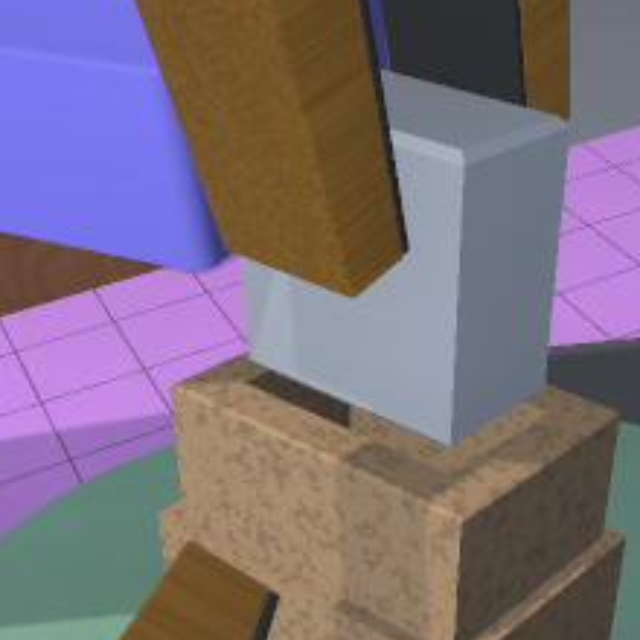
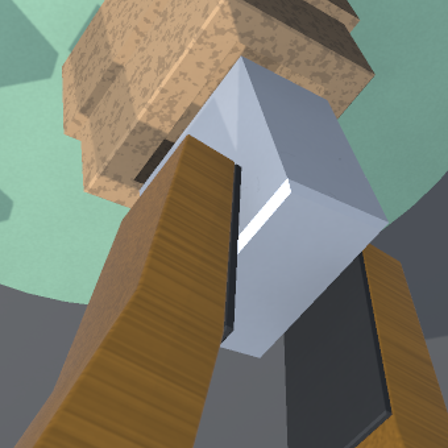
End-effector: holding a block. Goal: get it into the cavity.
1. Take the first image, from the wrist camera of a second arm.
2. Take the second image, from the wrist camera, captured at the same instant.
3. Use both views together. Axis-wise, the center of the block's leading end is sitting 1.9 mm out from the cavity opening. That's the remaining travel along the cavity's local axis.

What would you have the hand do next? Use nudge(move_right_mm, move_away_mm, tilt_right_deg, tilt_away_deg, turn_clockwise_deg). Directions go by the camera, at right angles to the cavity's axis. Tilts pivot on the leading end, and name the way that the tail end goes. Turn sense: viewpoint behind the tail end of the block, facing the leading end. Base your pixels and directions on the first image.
nudge(0.1, 0.1, 0, 0, 0)
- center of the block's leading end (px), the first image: [395, 381]
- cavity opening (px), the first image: [395, 397]
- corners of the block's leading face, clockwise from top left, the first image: [261, 366], [349, 325], [531, 396], [448, 447]
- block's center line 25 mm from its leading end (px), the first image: [399, 135]
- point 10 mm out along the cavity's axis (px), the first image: [397, 308]
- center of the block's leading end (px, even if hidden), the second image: [231, 142]
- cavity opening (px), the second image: [229, 134]
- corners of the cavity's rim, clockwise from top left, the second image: [237, 41], [327, 88], [223, 214], [133, 180]
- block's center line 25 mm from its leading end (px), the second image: [268, 264]
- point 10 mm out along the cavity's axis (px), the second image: [242, 177]
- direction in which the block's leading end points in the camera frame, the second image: [-0.22, -0.58, 0.78]
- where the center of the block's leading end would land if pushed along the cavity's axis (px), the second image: [228, 134]
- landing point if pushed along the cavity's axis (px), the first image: [394, 397]
